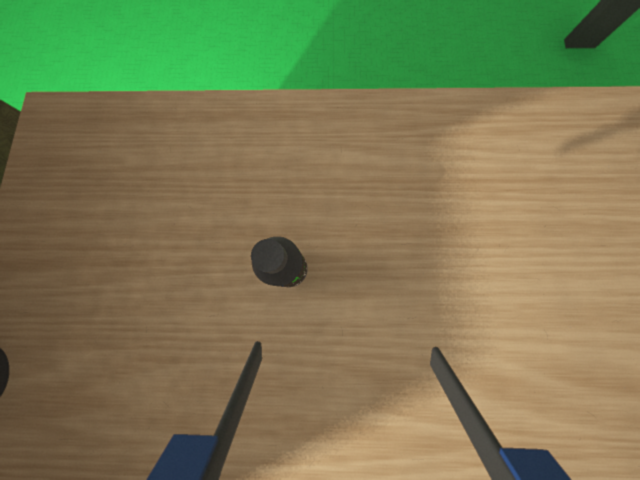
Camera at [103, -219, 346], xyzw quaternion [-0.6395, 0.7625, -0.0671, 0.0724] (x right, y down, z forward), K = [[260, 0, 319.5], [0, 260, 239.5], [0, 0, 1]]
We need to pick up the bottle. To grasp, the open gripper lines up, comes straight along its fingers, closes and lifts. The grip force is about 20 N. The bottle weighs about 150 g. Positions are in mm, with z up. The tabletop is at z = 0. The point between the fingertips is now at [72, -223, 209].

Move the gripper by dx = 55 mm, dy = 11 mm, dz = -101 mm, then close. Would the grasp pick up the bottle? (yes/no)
no
